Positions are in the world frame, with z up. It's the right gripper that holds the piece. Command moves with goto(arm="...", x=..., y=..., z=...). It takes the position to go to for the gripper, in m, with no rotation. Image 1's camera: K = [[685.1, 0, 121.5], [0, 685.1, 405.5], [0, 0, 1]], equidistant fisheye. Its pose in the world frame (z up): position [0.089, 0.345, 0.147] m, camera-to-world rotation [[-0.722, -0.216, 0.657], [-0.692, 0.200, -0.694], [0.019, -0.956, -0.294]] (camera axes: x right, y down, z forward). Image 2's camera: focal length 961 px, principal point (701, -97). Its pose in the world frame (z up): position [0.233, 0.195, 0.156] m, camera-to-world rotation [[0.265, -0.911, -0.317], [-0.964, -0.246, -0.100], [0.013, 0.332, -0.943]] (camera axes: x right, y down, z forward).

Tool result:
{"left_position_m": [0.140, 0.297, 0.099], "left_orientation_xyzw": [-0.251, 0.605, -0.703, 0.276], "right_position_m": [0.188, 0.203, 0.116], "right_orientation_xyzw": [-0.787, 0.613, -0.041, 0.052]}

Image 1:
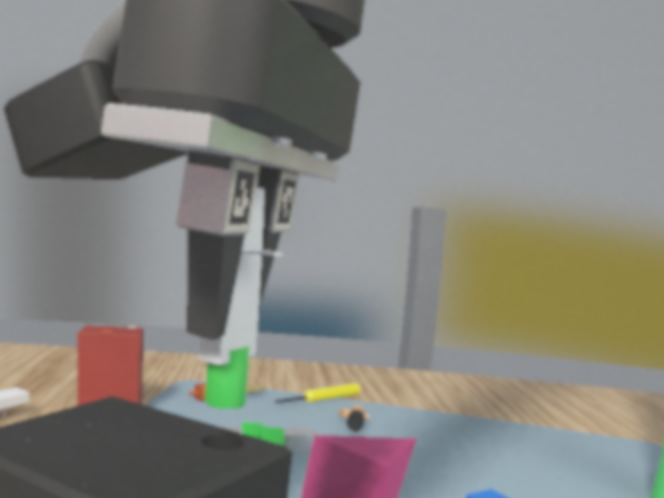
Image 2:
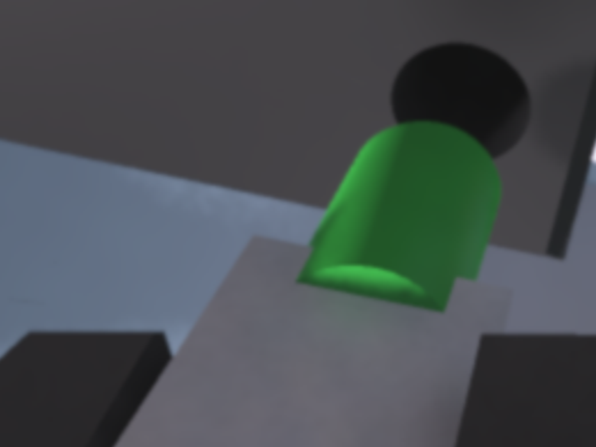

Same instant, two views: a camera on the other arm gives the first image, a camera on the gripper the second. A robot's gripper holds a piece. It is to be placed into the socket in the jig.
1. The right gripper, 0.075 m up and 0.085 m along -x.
goto(arm="right", x=0.103, y=0.203, z=0.191)
